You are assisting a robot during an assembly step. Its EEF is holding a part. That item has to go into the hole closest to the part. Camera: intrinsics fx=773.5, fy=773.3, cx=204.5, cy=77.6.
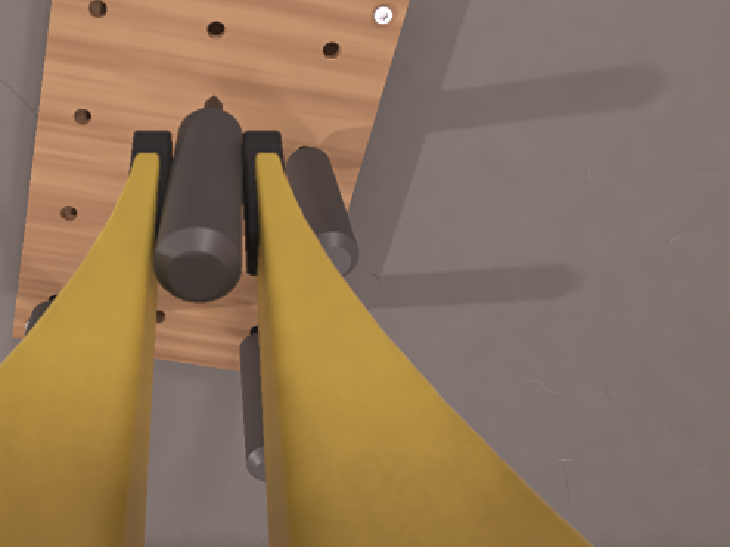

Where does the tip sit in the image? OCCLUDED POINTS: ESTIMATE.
(214, 96)
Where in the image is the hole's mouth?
(216, 30)
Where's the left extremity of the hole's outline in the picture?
(207, 30)
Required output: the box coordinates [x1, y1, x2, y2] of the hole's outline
[207, 21, 225, 38]
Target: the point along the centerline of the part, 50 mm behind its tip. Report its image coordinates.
(200, 237)
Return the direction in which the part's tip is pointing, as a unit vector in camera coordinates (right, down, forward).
[0.05, -0.36, 0.93]
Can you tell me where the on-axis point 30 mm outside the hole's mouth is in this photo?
(218, 75)
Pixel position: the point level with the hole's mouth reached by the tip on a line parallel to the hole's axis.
(212, 34)
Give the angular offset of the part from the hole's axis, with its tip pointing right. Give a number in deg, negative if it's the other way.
3
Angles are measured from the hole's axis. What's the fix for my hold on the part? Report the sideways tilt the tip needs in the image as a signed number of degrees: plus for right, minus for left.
-3°
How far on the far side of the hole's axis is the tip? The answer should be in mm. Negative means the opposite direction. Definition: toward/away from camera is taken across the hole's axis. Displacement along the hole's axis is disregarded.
0.9
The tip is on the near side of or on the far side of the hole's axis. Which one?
far side
